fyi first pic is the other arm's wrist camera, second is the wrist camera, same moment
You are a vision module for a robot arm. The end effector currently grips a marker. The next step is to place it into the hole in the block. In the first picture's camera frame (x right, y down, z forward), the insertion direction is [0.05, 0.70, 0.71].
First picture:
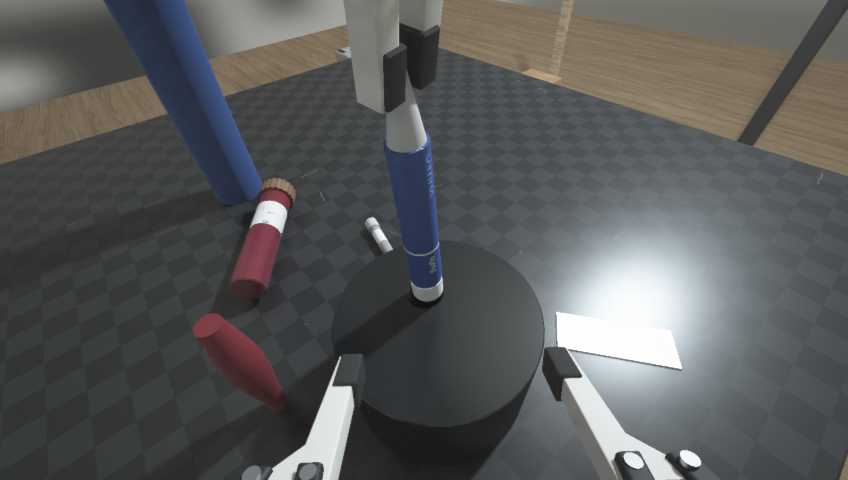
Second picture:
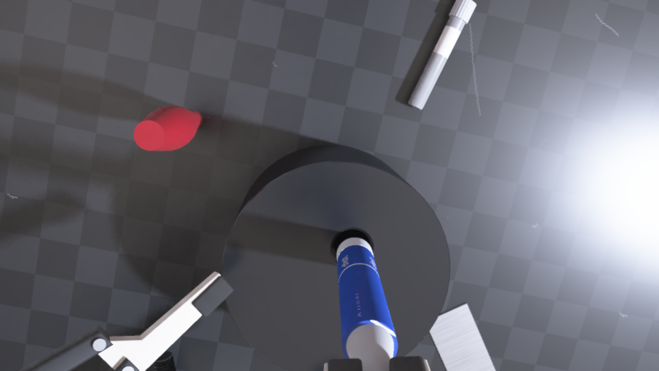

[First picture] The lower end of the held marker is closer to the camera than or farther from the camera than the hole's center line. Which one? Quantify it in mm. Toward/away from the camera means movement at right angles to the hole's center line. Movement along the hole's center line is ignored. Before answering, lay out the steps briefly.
The first picture: leading end at [427, 289], hole at [424, 292]
The second picture: leading end at [354, 254], hole at [352, 248]
Let g be the gap along the axis, d the offset away from the first picture's camera, and s the offset to the right in the first picture
s ≈ 1.7 mm
In the first picture it looks 1.7 mm out along the axis: 0.59 g + 0.81 d - 0.01 s = 1.7
In the second picture it looks 0.1 mm across the axis (right is positive): 0.93 d + 0.38 s = 0.1
Solving: g = 3.7 mm, d = -0.6 mm
So: closer, 0.6 mm
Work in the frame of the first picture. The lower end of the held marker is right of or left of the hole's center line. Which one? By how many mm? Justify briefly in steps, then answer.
Leading end at [427, 289], hole at [424, 292]
Gap along the axis ≈ 3.7 mm
Pushed straight in, it lands at [428, 293]
Its miss has a component of 3.1 px right
Scale that way ≈ 1.85 px/mm
Offset = 3.1 / 1.85 = 1.7 mm
So: right, 1.7 mm
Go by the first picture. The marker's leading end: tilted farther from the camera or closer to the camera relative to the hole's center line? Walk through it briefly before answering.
Leading end at [427, 289]
50 mm back along its center line: [418, 222]
If it were straight, that would be at [422, 219]
The difference has a component of 2.8 px closer to the camera
At about 1.56 px/mm, that's 2.8 / 1.56 = 1.8 mm
Its rear end leans asin(1.8 / 50) = 2° that way, so its leading end points farther from the camera
So: farther
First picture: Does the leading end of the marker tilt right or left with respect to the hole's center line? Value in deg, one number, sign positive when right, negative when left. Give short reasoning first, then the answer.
Leading end at [427, 289]
50 mm back along its center line: [418, 222]
If it were straight, that would be at [422, 219]
The difference has a component of 4.9 px left
At about 2.34 px/mm, that's 4.9 / 2.34 = 2.1 mm
Its rear end leans asin(2.1 / 50) = 2° that way, so its leading end points right
So: 2
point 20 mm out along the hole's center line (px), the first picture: [423, 268]
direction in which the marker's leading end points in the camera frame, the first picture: [0.09, 0.67, 0.73]
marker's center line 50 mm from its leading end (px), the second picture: [361, 295]
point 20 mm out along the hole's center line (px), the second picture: [356, 262]
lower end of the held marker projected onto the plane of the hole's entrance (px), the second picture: [353, 251]
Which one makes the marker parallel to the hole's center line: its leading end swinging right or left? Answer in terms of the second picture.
left
